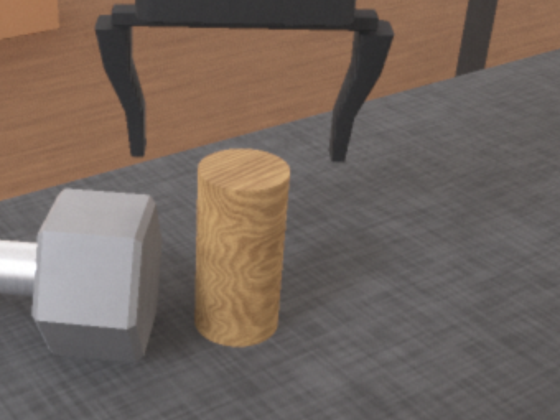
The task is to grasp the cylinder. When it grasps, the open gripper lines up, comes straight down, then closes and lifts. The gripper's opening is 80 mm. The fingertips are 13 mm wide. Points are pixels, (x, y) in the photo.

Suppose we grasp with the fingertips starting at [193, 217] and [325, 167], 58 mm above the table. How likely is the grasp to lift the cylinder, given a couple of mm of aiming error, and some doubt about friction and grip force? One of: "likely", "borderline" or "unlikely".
borderline
